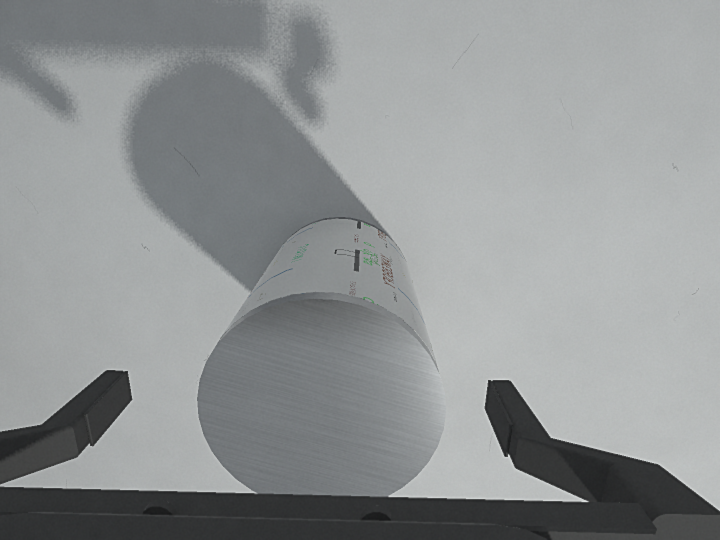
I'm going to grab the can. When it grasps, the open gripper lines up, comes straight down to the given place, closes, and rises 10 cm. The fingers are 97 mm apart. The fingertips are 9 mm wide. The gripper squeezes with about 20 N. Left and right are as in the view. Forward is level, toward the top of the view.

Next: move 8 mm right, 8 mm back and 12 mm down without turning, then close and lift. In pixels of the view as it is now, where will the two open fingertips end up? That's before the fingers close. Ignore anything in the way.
[179, 384] and [499, 393]

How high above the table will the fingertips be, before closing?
106 mm

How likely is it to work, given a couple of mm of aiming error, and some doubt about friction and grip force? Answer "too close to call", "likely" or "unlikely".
likely
